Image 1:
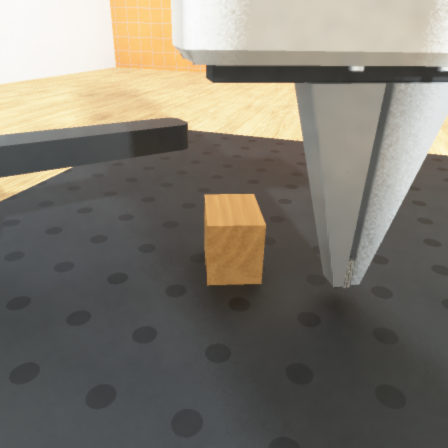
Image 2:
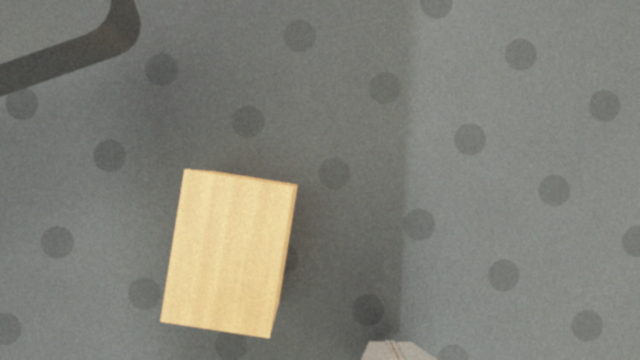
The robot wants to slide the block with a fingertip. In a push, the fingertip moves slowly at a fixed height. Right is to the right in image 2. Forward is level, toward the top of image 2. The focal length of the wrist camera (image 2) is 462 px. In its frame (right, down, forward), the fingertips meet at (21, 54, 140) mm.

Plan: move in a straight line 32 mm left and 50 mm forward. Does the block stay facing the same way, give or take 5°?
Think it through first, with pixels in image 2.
The push goes from (389, 358) to (284, 194).
In image 2, it goes mostly up.
The center of mass is at (237, 244). Projected to the push's height, it's at (242, 240).
The push's line passes right of the center of mass.
Pushing up, right of the center of mass, turns it counterclockwise.
Answer: No.
